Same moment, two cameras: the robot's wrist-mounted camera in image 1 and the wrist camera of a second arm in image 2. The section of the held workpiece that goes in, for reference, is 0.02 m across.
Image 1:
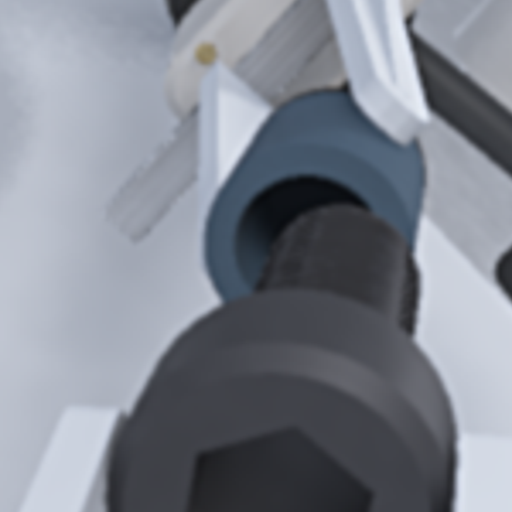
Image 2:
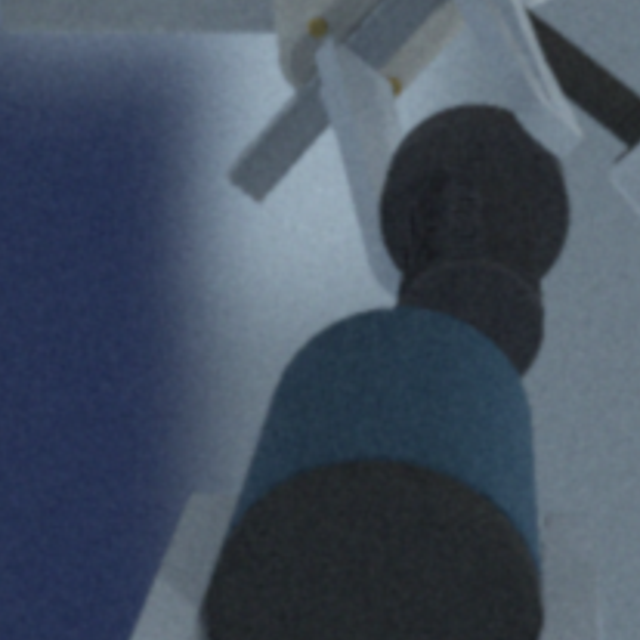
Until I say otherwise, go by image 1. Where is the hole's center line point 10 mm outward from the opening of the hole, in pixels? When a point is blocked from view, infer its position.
(300, 266)

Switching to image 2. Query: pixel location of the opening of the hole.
(400, 432)

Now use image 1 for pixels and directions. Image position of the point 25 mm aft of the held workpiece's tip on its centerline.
(325, 341)

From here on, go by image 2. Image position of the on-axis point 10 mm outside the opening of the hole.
(404, 399)

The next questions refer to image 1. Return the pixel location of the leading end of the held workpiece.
(343, 279)

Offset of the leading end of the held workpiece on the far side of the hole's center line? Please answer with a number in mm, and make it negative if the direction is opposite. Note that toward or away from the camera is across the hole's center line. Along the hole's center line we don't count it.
-5.4

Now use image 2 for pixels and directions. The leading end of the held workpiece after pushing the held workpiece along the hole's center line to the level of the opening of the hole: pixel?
(465, 410)

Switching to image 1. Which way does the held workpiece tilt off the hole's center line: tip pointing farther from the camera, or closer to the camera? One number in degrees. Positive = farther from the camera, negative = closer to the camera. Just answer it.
0

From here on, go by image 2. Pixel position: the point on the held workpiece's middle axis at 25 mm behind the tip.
(471, 273)

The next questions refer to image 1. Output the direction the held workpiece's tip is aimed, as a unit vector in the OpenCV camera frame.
[0.01, -0.38, 0.93]

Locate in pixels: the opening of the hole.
(308, 247)

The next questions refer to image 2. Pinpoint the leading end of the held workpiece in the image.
(469, 330)

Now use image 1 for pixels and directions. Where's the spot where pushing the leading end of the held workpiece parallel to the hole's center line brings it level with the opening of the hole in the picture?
(359, 225)

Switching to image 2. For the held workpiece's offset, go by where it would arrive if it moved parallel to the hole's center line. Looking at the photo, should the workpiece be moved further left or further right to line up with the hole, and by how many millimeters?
Further left, 7.2 mm

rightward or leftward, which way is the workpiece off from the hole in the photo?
rightward
